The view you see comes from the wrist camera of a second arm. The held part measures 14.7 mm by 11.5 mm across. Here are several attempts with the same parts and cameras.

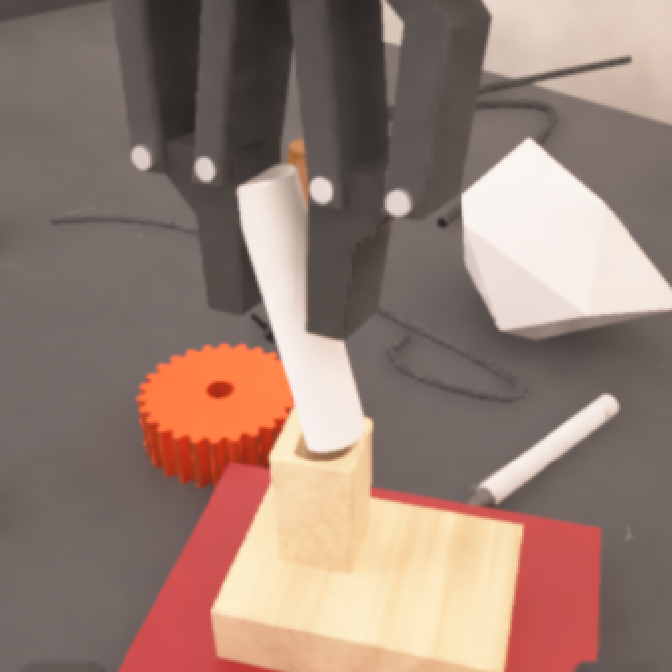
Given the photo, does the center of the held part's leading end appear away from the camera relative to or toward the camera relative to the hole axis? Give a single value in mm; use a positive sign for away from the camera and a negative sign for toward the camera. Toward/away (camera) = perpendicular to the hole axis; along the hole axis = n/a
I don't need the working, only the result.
-4
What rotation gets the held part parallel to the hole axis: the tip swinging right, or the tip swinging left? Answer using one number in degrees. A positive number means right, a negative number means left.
-13
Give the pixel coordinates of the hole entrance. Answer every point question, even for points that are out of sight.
(321, 437)
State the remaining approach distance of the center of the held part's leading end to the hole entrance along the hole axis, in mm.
4 mm

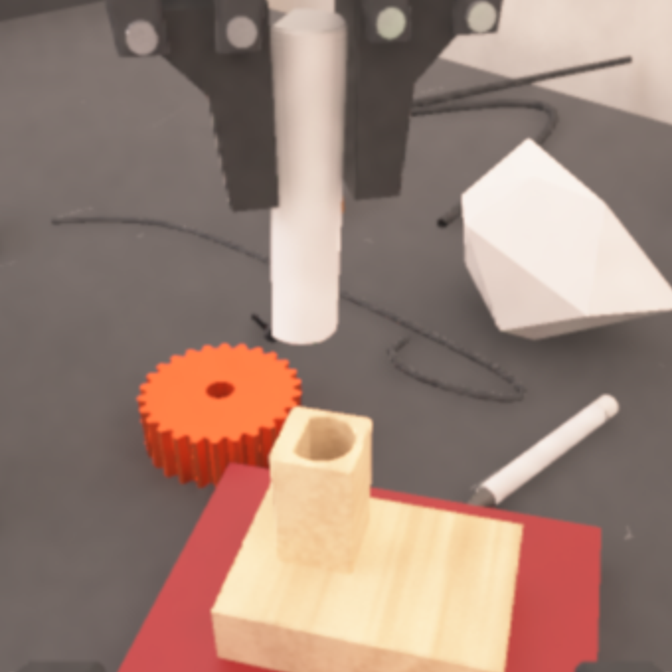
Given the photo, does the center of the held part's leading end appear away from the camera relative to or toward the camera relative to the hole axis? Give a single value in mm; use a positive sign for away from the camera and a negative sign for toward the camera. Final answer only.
-4
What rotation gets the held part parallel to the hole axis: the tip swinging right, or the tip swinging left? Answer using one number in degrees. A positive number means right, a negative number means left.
2
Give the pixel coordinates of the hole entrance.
(321, 437)
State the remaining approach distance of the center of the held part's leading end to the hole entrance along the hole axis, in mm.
34 mm

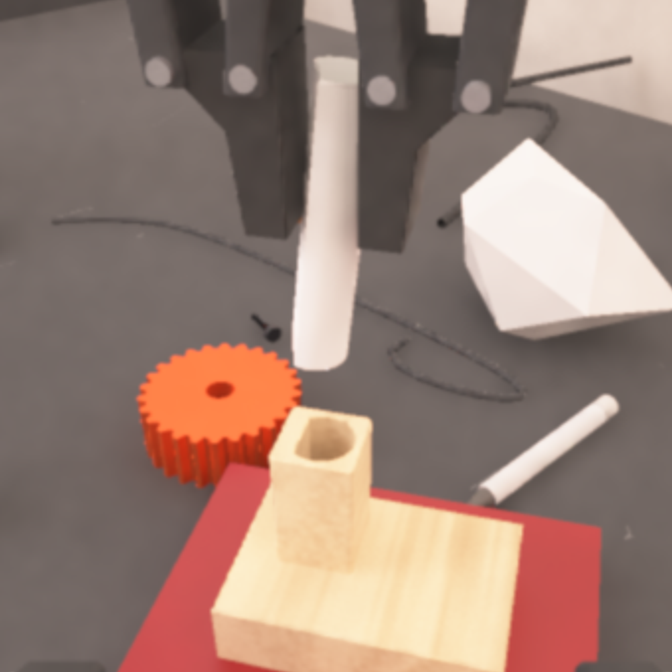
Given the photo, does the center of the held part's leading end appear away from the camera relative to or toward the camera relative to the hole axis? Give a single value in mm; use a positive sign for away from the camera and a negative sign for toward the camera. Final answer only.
-1
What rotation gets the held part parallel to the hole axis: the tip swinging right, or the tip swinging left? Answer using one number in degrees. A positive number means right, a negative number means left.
6
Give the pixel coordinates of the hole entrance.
(321, 437)
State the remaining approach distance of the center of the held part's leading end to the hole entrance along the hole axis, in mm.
25 mm

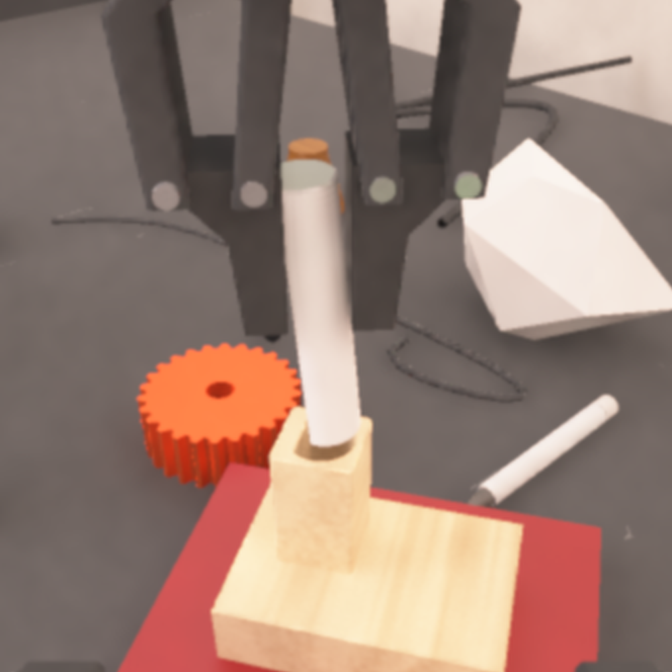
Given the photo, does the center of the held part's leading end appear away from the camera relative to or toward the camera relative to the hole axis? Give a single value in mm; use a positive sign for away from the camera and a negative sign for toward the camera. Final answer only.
-4
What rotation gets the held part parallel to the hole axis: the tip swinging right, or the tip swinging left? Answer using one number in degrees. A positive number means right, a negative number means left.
-4
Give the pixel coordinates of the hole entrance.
(321, 437)
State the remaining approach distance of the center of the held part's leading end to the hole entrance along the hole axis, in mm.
7 mm

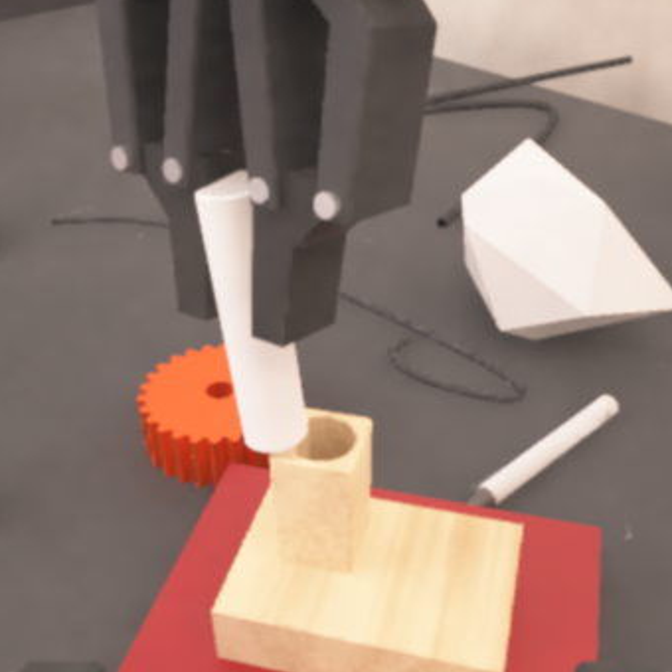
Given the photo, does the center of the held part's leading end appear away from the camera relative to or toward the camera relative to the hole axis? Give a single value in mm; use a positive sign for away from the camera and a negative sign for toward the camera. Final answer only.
0
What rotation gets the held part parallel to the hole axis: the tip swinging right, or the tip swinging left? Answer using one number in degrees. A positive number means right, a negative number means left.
-5
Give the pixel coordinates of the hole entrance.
(321, 437)
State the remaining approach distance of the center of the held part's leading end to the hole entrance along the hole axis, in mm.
2 mm

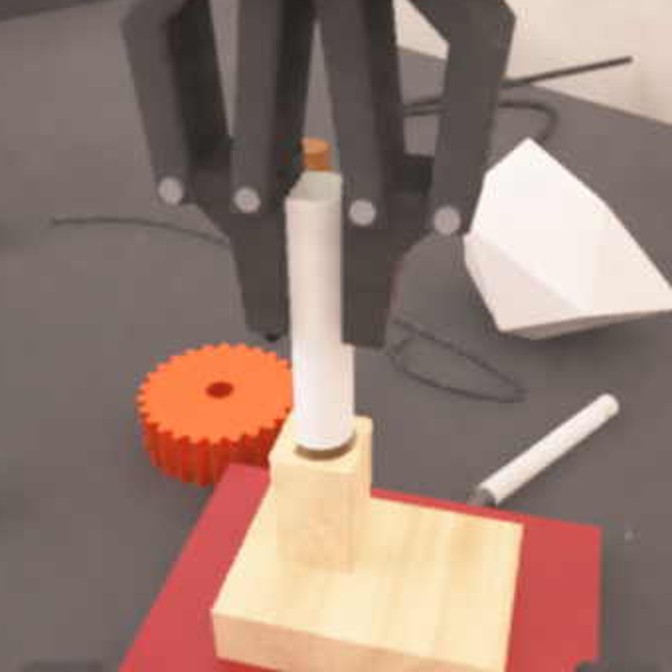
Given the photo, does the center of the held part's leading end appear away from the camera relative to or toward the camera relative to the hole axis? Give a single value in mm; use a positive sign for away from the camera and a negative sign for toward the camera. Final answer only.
0
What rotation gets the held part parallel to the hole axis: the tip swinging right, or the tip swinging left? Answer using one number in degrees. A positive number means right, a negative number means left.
0
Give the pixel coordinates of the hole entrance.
(321, 437)
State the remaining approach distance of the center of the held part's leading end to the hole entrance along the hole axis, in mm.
2 mm

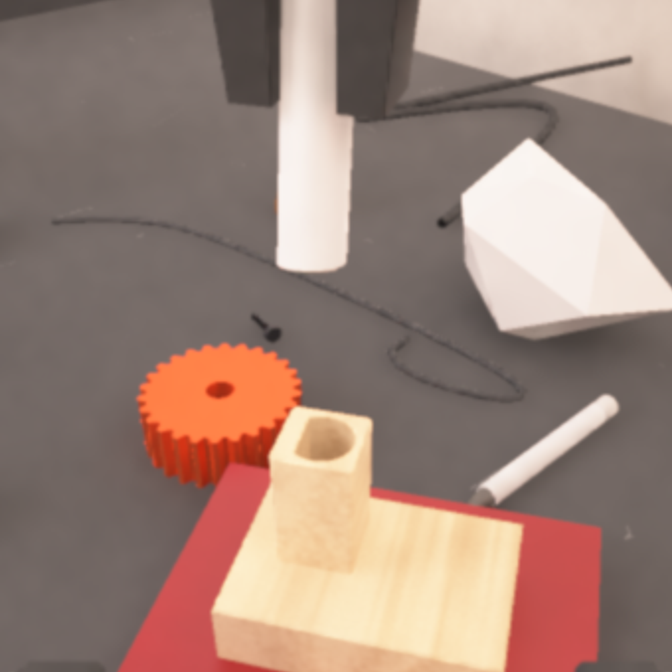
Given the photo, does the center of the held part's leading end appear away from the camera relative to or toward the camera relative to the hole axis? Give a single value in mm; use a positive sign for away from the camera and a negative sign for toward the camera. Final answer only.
-5
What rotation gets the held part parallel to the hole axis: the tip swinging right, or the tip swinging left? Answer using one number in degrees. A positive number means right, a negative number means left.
3
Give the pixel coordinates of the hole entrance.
(321, 437)
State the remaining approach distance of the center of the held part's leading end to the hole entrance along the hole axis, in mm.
50 mm

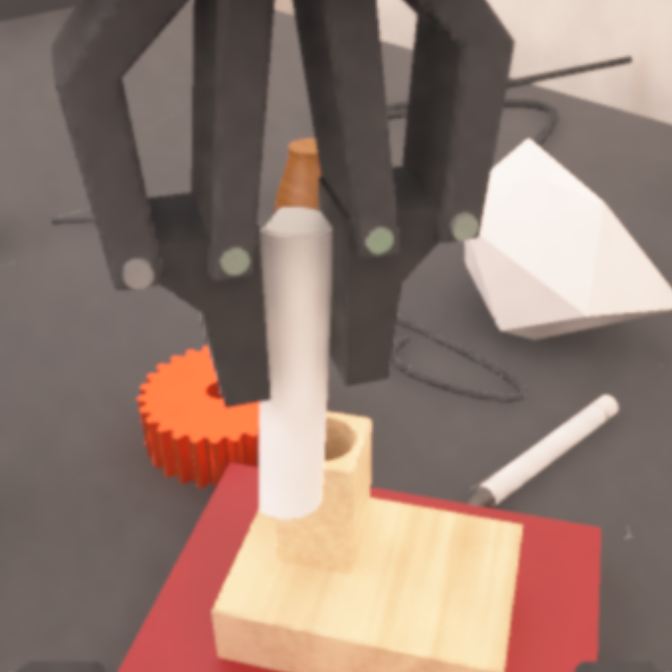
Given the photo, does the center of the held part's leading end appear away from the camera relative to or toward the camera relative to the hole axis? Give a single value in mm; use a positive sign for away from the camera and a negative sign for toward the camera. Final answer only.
-24
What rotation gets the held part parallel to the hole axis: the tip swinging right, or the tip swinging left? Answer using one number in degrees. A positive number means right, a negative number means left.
3
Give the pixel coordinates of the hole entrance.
(321, 437)
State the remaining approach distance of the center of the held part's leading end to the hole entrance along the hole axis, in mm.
4 mm
